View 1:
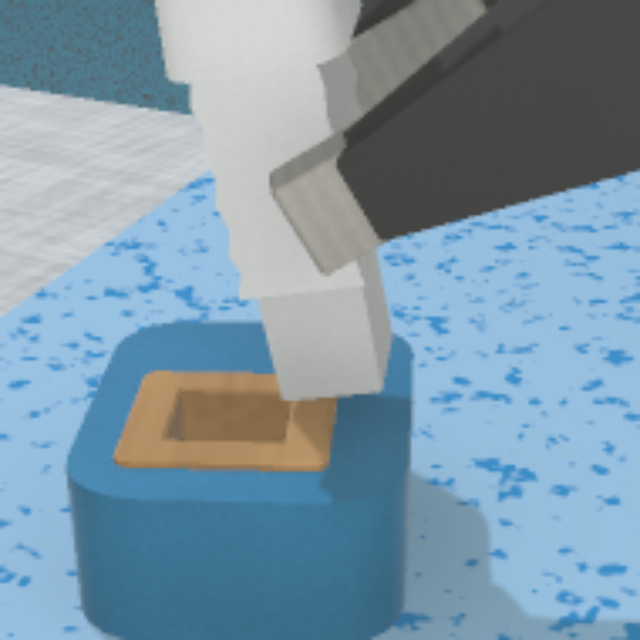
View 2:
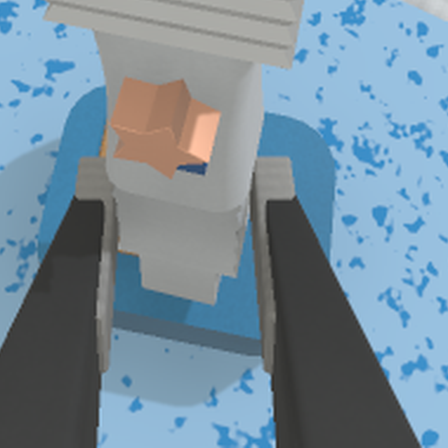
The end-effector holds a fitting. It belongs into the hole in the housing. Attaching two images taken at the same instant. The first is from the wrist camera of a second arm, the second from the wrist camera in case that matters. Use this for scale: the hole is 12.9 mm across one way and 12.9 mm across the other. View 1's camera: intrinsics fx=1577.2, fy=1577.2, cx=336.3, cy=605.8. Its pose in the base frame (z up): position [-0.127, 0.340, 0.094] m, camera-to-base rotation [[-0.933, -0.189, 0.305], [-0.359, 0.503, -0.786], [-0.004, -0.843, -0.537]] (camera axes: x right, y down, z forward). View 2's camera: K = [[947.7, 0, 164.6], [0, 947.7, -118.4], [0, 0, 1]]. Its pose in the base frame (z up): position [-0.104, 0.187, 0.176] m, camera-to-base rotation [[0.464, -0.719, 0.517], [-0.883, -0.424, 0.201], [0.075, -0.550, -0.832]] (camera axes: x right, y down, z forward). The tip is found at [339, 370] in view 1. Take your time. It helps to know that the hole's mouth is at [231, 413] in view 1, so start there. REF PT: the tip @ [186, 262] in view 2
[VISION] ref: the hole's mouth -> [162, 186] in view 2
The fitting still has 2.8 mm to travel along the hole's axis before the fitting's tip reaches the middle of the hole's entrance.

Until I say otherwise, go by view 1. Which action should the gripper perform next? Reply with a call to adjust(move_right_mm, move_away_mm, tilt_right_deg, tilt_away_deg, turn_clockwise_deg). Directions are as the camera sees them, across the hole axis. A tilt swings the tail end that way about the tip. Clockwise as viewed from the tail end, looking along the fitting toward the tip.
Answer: adjust(-12.1, -4.6, 11, 6, -4)
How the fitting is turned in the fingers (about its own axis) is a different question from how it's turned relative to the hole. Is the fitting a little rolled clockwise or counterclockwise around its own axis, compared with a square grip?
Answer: clockwise
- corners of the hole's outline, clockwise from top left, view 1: [181, 388], [294, 390], [284, 441], [164, 438]
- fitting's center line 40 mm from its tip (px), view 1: [260, 15]
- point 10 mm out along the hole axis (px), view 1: [227, 328]
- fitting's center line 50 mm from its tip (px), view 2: [186, 84]
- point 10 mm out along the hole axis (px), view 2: [166, 167]
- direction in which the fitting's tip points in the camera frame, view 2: [0.02, 0.71, 0.71]
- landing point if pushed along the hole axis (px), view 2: [185, 266]
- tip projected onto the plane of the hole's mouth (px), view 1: [339, 393]
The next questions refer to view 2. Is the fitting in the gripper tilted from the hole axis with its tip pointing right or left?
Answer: right
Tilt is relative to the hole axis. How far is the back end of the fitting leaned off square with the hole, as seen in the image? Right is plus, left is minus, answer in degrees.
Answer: -5°
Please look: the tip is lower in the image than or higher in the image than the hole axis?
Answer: lower
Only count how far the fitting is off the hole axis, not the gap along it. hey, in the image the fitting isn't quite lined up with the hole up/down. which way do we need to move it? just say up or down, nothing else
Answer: up
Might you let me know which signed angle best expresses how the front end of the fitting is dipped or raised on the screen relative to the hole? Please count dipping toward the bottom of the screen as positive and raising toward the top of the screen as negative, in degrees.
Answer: +11°
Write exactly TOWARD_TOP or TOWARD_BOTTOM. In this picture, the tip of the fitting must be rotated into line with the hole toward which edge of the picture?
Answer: TOWARD_TOP
